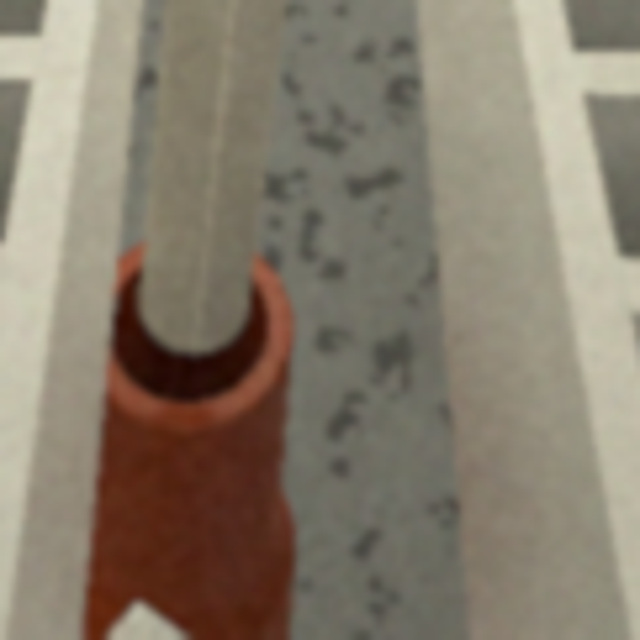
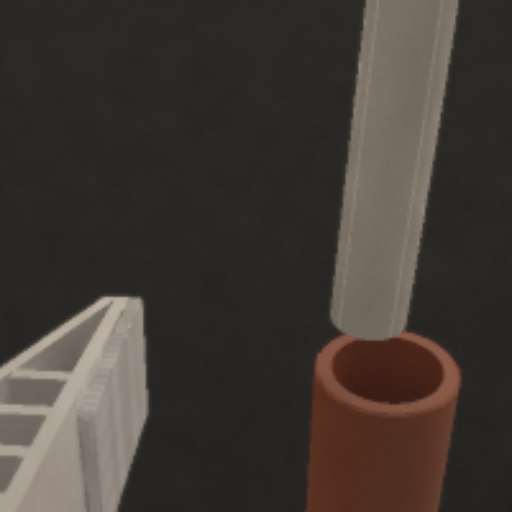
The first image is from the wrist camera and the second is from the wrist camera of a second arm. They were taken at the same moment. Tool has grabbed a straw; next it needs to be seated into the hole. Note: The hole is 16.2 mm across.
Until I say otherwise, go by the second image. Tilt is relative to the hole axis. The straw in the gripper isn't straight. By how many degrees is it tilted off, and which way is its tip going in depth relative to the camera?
2°, tip away from the camera
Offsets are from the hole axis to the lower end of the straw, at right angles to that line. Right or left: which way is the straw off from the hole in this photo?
It's off to the left.
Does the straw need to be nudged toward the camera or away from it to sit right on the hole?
Away from it
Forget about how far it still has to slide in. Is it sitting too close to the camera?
Yes
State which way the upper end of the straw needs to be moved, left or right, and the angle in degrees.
Left, 2 degrees
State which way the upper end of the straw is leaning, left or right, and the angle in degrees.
Right, 2 degrees
